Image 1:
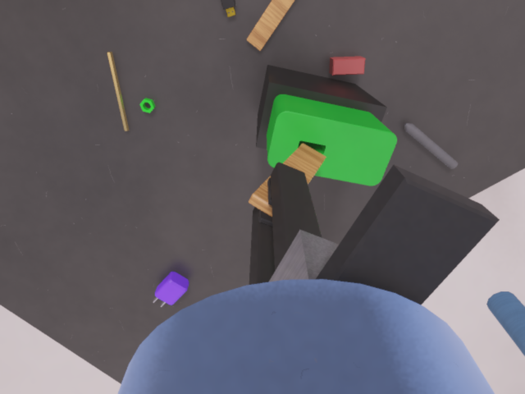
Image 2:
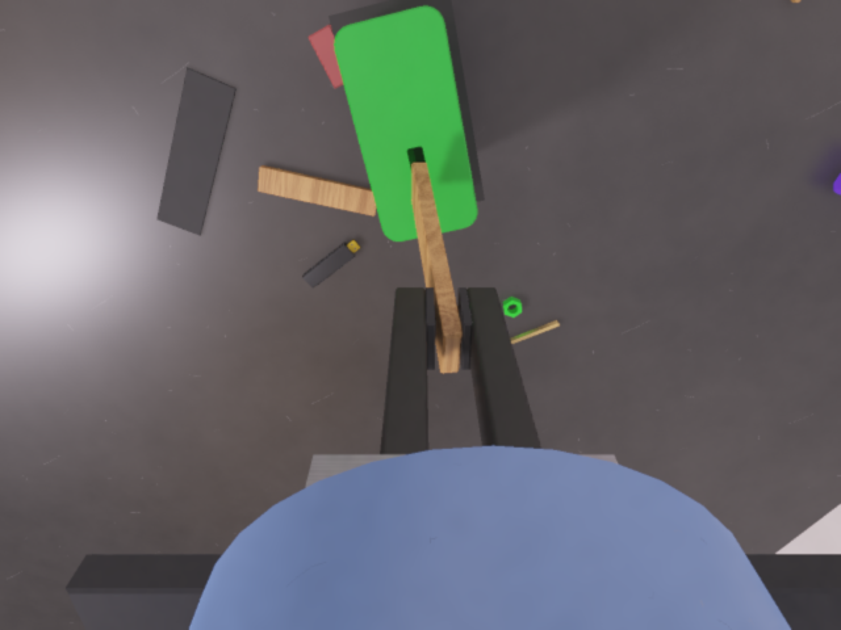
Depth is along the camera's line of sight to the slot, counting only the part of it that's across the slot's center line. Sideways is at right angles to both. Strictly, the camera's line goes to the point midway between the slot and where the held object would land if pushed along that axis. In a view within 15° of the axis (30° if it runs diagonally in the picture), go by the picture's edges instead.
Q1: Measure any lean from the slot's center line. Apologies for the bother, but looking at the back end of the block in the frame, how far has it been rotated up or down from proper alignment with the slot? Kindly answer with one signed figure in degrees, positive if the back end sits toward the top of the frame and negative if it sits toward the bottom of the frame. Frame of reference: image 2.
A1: -20.7°
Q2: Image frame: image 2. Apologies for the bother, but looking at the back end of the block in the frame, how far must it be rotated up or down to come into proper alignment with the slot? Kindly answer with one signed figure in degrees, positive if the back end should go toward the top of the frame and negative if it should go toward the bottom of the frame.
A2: +20.7°
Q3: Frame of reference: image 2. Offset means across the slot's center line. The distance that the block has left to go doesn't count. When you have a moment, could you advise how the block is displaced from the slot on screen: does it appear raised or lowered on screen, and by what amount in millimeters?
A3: Lowered, 1.2 mm
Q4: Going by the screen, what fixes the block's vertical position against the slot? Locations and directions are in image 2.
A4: Bring it higher
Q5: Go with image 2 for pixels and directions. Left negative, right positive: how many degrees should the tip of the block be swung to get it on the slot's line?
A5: 6.5°
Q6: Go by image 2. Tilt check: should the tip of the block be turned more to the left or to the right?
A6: right
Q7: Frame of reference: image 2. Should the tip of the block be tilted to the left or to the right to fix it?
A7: The tip should be tilted to the right.
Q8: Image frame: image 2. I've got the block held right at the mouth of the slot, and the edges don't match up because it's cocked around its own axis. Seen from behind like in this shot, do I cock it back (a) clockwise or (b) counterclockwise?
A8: b
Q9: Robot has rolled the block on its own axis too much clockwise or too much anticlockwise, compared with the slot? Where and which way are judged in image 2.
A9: clockwise
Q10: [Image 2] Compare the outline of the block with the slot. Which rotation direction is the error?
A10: Clockwise
